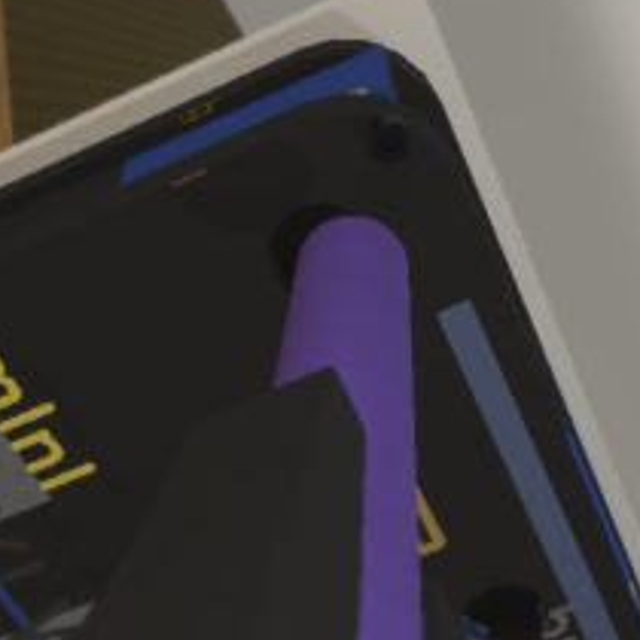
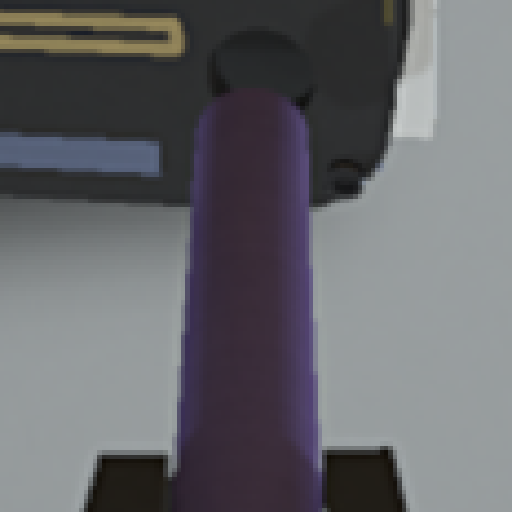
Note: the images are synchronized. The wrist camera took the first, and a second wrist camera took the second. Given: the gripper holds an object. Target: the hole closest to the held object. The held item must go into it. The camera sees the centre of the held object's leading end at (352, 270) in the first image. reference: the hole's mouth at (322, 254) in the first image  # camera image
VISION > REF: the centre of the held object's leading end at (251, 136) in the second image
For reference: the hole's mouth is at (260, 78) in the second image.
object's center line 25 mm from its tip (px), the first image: (346, 356)
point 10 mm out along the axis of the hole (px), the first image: (324, 295)
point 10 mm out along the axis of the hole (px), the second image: (246, 121)
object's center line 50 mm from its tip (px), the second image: (247, 429)
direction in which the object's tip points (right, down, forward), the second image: [-0.08, -0.49, 0.87]
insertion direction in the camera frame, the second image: [0.07, -0.49, 0.87]
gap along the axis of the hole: 7 mm
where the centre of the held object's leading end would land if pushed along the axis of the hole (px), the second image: (262, 105)
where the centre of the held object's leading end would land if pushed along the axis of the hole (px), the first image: (350, 242)

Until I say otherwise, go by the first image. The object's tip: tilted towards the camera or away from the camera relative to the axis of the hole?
away

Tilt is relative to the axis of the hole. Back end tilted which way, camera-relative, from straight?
Toward the camera.

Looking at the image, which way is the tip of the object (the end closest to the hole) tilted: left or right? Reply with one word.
right

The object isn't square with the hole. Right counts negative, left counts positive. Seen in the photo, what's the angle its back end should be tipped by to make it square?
-3.2°

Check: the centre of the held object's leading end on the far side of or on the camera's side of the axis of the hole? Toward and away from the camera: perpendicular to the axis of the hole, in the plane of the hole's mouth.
camera's side
